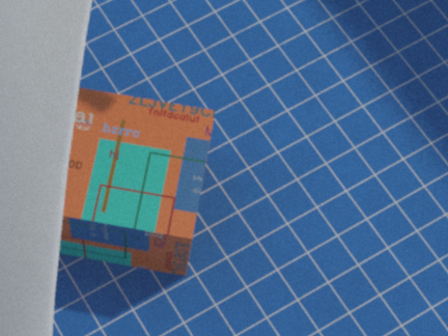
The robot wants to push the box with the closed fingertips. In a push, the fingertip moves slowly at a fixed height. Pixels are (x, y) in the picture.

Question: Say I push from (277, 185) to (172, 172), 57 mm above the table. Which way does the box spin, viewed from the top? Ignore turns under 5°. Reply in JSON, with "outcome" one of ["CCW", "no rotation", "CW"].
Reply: {"outcome": "no rotation"}

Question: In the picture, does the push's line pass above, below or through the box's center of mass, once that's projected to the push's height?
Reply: Through it

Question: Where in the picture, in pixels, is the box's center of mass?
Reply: (127, 182)
